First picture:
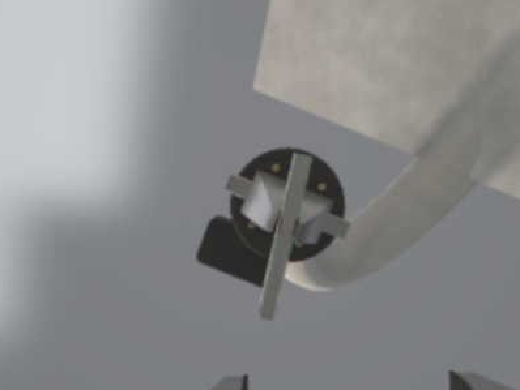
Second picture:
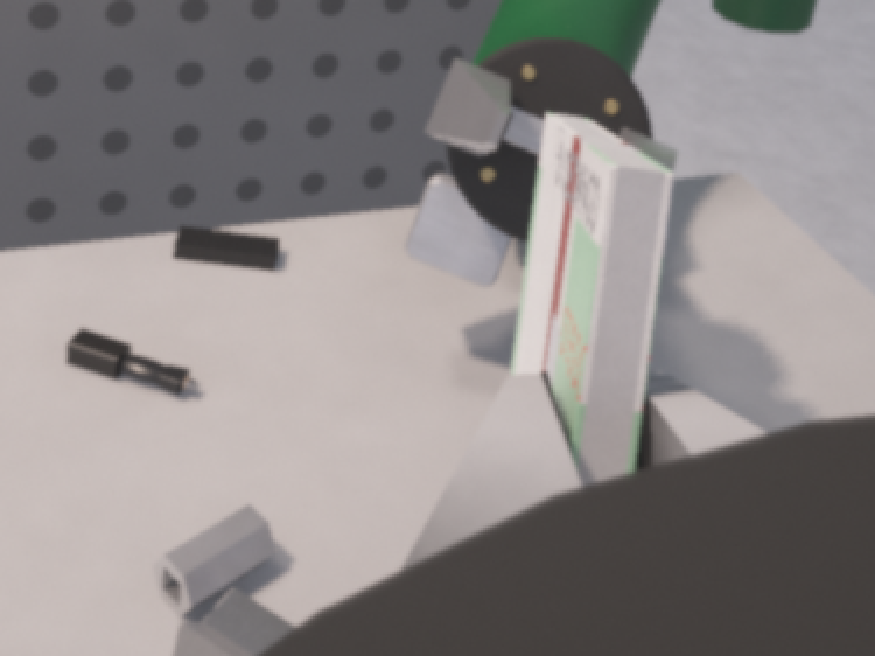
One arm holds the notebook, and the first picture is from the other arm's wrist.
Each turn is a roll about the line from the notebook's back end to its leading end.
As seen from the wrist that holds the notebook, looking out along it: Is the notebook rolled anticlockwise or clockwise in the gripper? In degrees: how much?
Clockwise, 9 degrees
